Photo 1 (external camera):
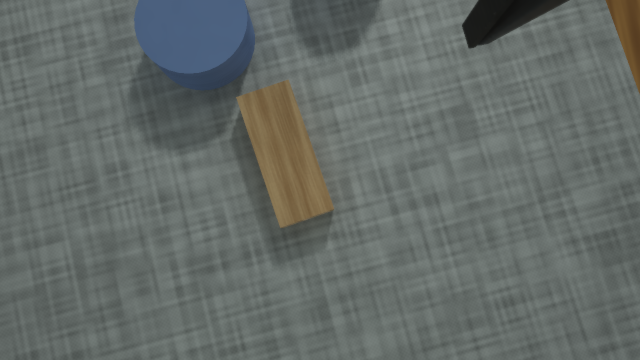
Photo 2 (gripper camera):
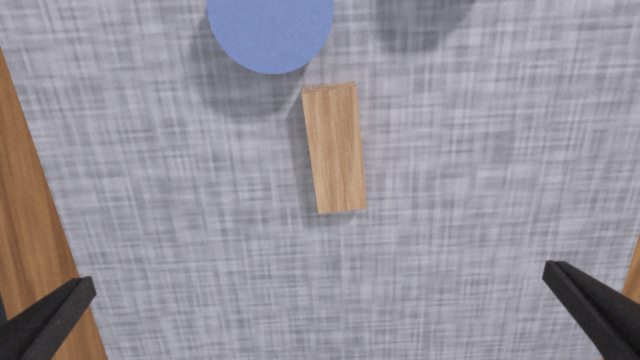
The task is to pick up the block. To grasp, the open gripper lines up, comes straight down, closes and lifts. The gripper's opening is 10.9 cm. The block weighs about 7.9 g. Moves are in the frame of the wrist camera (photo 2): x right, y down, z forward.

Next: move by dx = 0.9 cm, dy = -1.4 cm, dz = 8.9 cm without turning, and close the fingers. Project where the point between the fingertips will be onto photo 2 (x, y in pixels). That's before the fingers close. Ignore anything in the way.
(339, 200)

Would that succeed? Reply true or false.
true

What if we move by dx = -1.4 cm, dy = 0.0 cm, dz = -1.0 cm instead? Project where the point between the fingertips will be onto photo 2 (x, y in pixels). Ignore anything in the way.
(254, 287)

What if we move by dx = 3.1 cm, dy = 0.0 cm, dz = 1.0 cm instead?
(437, 268)

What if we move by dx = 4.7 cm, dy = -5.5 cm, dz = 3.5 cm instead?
(462, 83)
